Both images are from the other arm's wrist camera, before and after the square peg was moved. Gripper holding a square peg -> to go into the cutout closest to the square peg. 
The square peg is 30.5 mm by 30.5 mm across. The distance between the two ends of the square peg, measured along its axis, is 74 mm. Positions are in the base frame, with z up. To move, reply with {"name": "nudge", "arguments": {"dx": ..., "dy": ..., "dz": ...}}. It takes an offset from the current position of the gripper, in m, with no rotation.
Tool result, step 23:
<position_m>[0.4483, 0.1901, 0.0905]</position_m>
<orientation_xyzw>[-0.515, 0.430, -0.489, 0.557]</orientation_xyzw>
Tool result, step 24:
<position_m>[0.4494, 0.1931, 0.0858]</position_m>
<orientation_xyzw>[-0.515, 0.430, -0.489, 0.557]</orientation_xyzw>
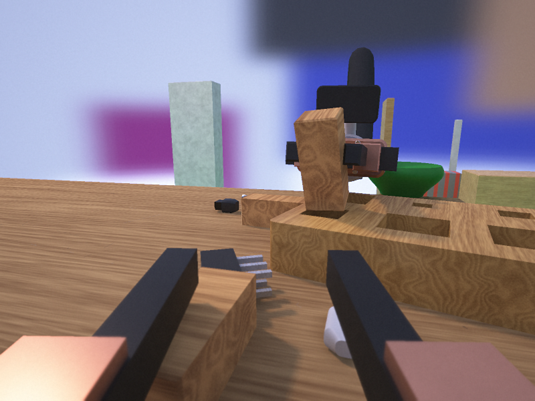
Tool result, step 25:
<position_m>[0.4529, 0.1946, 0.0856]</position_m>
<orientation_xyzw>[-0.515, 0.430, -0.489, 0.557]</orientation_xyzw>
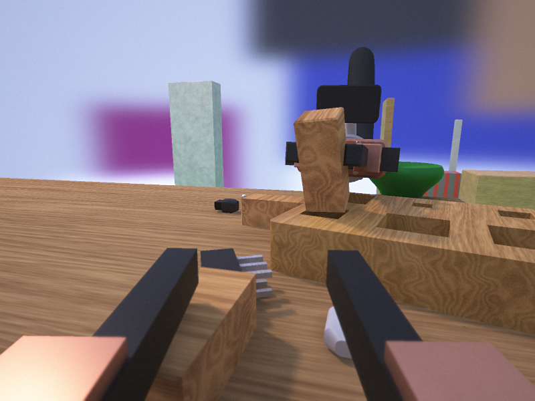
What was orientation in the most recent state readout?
[-0.515, 0.430, -0.489, 0.557]

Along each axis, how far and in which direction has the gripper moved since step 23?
[0.0046, 0.0045, -0.0049]
